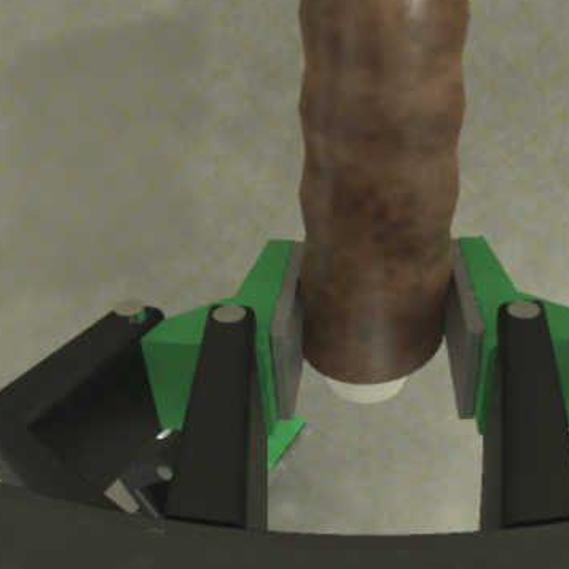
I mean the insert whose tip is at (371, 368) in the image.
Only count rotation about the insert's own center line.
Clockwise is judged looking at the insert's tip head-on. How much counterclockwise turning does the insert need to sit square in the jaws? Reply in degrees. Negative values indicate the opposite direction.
-17
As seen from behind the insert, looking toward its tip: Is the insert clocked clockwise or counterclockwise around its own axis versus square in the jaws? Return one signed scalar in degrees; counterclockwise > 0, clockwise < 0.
-17
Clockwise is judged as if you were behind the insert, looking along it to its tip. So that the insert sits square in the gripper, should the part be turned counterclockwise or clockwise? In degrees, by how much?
17 deg counterclockwise
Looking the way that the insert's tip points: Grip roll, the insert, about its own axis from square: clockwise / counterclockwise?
clockwise
